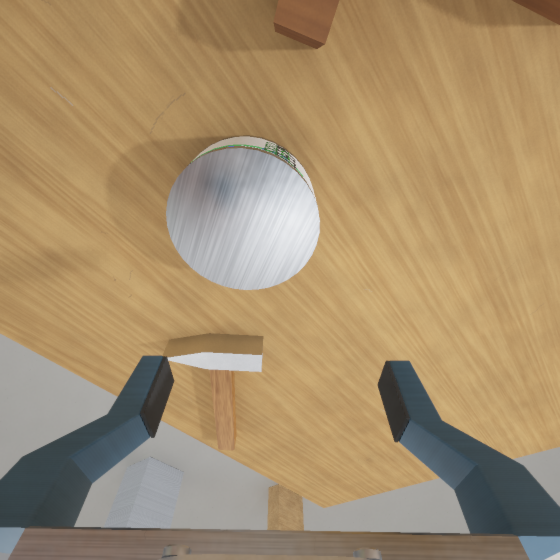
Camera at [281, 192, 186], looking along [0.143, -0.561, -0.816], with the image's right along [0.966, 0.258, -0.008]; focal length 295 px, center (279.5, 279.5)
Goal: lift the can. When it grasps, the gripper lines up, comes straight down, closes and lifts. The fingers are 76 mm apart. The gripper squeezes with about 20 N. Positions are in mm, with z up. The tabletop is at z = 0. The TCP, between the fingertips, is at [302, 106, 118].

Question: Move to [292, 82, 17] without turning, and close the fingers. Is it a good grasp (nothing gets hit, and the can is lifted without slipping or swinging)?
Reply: No.
